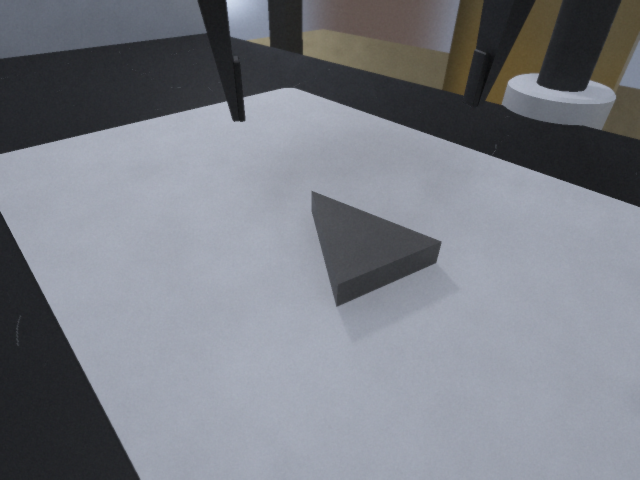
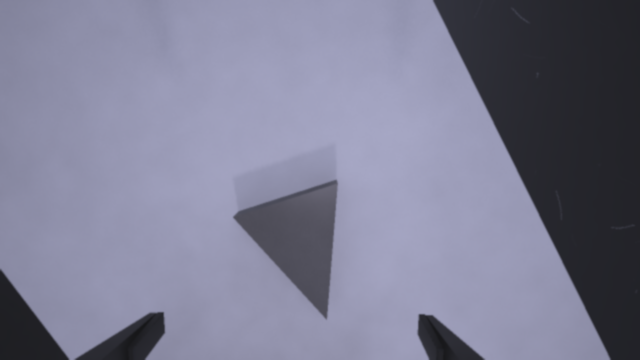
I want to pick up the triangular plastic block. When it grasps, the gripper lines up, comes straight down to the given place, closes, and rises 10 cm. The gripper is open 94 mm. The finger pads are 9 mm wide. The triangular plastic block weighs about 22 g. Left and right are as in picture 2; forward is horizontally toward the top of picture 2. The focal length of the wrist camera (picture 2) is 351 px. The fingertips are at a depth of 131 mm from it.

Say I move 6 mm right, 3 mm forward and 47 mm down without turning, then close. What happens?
A finger catches its edge, and pushes it aside.
